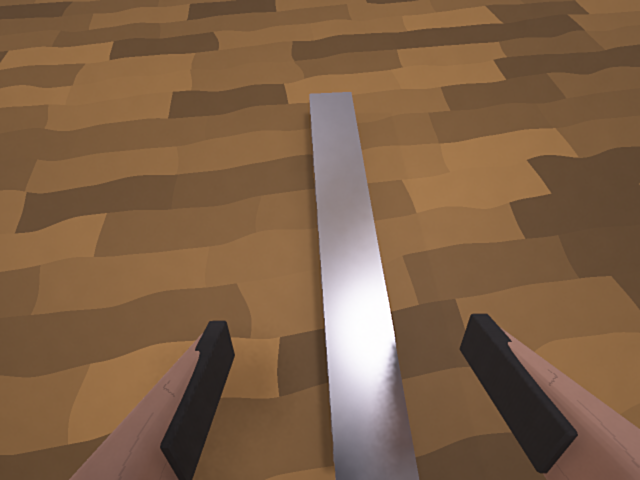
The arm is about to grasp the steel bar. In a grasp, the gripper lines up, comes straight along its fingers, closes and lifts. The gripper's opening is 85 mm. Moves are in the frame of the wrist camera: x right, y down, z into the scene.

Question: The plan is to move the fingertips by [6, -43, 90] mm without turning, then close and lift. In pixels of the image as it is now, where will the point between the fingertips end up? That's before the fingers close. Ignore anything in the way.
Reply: [341, 228]

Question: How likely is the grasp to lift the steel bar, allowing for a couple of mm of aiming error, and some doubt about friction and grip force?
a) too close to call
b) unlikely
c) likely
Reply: a

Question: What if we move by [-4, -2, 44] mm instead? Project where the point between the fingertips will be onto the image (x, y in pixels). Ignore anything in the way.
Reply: [330, 299]

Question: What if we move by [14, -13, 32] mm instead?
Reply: [368, 284]
